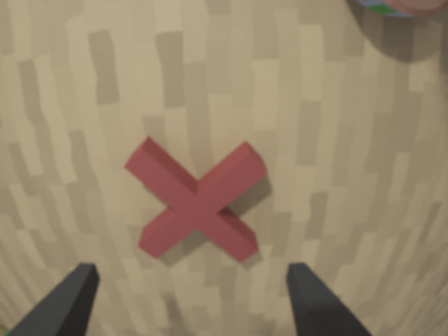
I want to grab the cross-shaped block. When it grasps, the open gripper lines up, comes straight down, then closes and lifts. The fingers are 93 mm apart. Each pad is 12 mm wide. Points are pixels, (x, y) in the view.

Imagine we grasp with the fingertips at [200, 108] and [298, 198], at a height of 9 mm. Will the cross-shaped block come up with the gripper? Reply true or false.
true
